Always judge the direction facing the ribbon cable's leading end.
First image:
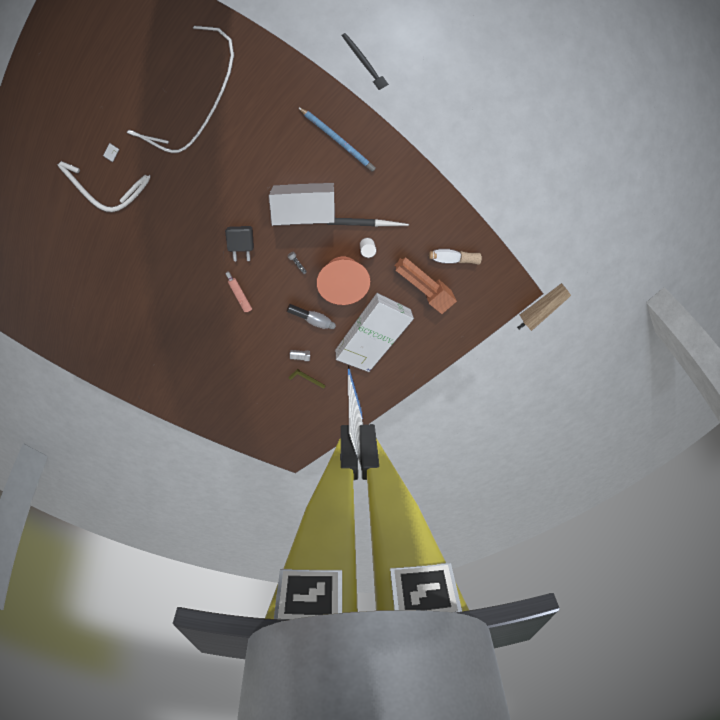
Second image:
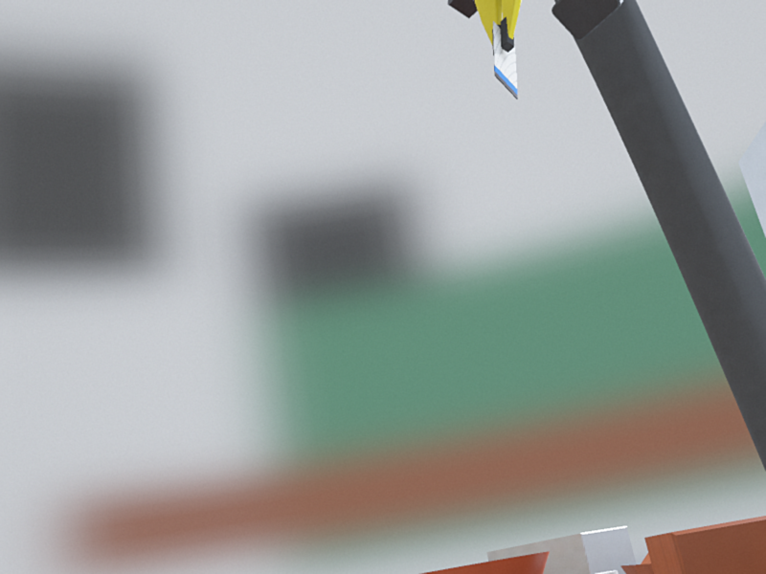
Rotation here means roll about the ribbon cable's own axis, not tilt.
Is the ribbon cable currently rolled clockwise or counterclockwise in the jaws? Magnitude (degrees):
clockwise, 13°
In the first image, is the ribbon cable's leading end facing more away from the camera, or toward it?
away
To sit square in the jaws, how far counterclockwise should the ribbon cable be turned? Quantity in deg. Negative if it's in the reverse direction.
13
